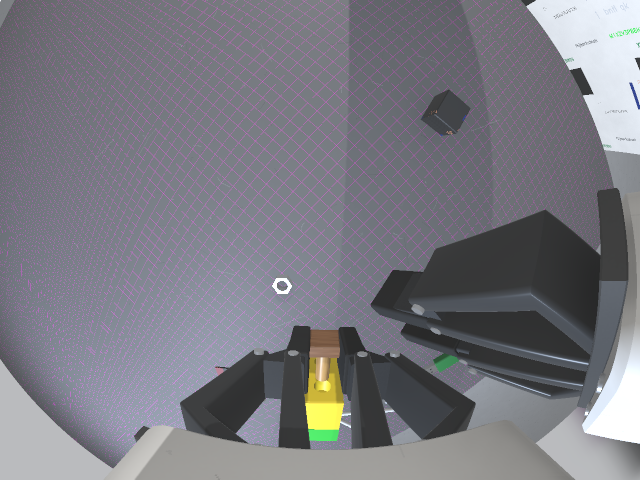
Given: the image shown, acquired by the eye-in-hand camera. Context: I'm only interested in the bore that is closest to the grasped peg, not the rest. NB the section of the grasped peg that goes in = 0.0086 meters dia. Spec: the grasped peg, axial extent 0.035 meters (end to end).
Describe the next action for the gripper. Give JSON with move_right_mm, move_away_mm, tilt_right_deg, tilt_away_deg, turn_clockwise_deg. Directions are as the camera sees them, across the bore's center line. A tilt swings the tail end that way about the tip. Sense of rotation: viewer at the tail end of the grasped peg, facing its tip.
{"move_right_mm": 0.6, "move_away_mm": -5.6, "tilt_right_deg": 0, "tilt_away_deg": 0, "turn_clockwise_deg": 0}

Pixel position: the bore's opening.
(322, 386)

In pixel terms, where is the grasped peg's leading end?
(322, 377)

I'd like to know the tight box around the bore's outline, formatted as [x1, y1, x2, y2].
[313, 379, 331, 392]

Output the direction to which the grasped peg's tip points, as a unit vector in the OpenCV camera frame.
[-0.03, 0.96, 0.29]

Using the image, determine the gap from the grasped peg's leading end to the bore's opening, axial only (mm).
2.1 mm

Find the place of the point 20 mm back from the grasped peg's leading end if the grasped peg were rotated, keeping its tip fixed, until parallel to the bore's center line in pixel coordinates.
(323, 356)

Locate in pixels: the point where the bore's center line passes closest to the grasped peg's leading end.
(322, 384)

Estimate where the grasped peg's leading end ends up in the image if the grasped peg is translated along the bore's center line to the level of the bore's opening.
(321, 379)
